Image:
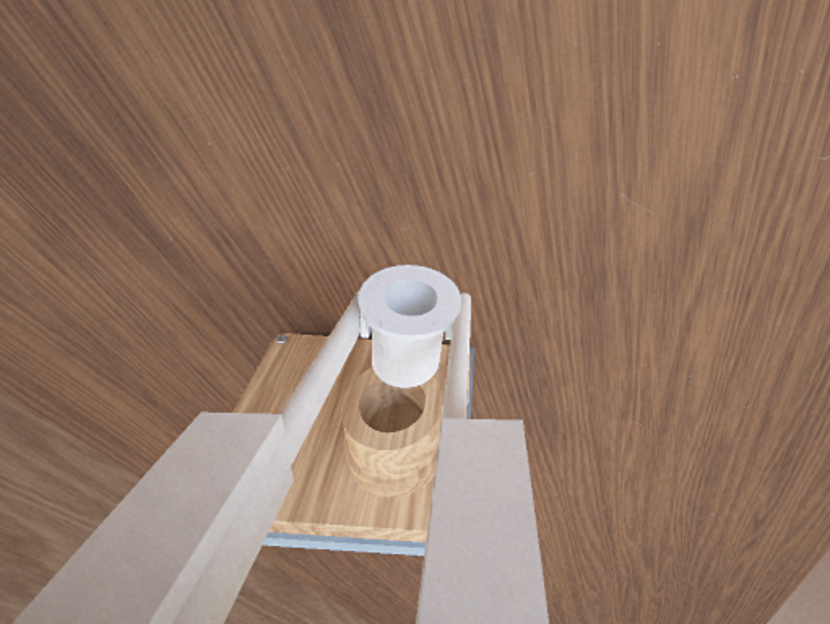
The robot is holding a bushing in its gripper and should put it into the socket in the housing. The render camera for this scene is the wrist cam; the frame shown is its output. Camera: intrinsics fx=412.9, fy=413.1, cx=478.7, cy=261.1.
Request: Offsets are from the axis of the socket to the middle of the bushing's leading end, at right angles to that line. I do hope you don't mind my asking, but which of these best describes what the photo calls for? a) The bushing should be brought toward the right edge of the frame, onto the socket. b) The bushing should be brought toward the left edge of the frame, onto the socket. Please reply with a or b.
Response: b

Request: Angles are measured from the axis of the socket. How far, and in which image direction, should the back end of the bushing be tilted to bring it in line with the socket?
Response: 5° to the left

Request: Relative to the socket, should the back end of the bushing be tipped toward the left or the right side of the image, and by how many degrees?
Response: Toward the left side, 5 degrees

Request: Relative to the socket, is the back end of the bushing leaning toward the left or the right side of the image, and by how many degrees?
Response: Toward the right side, 5 degrees
